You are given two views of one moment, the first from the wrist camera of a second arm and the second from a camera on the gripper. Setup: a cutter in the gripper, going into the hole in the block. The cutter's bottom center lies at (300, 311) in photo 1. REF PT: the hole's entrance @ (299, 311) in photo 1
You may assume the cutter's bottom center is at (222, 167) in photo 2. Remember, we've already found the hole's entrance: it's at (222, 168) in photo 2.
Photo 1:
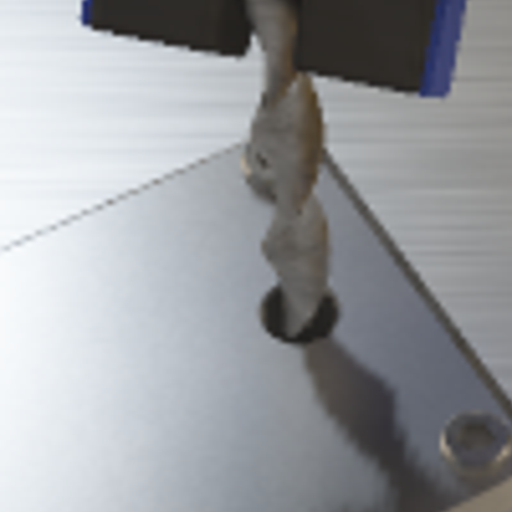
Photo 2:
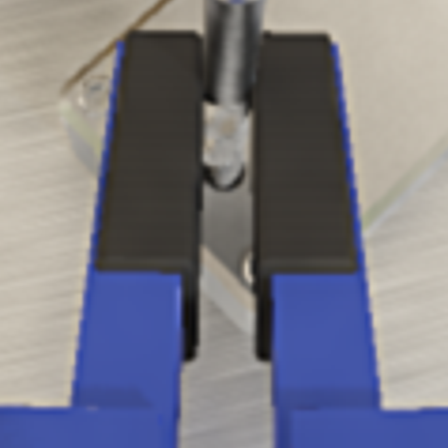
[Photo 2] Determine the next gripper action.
It's lined up and straight, so push it straight in.
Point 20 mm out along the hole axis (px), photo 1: (287, 156)
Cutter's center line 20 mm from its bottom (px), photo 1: (288, 155)
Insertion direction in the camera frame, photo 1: [-0.04, 0.51, 0.86]
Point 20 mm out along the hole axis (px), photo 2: (225, 131)
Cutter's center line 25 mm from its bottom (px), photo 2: (225, 120)
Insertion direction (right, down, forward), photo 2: [-0.04, 0.34, 0.94]
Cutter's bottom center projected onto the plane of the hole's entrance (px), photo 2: (221, 168)
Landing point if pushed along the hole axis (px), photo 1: (300, 312)
